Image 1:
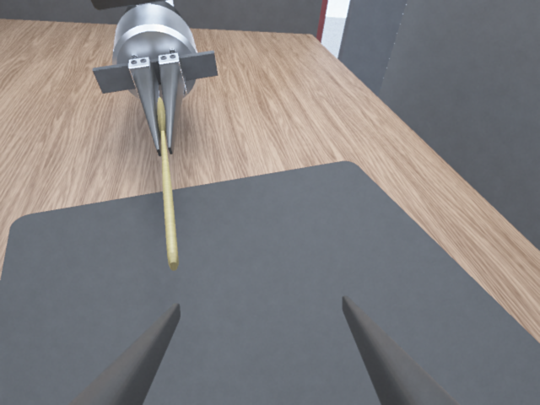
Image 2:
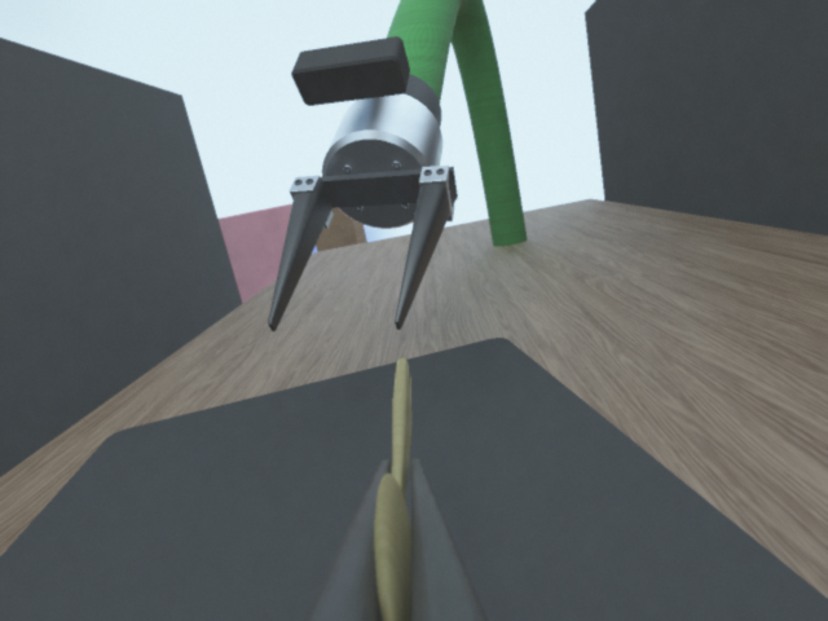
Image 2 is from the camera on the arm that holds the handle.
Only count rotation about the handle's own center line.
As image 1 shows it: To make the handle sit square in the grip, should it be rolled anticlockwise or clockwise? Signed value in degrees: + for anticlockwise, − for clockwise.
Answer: 9.3
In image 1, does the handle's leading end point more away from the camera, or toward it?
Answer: Toward
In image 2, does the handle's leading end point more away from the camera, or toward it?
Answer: Away
